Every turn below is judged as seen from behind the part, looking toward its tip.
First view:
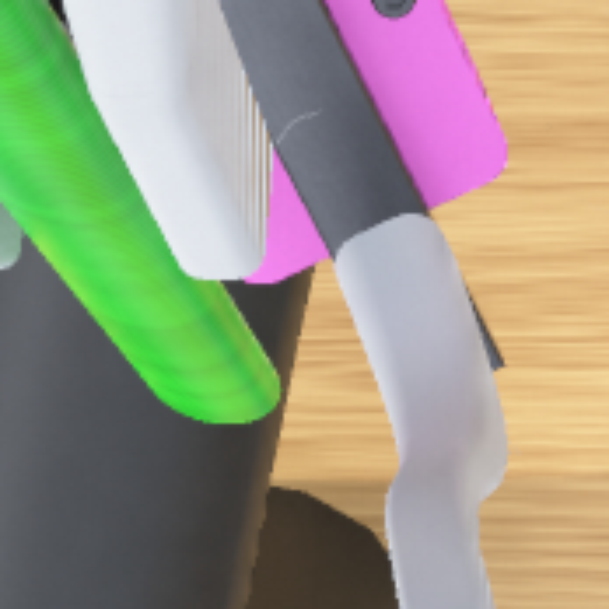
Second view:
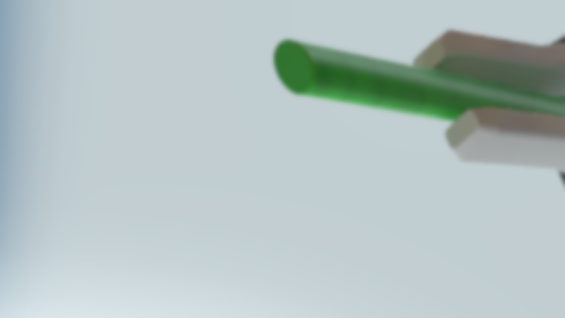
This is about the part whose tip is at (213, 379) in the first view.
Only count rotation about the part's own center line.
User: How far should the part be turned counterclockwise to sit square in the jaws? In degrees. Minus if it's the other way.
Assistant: +16.8
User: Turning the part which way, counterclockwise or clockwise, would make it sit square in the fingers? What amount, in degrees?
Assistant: counterclockwise, 16.8°
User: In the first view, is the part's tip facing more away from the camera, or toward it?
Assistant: away
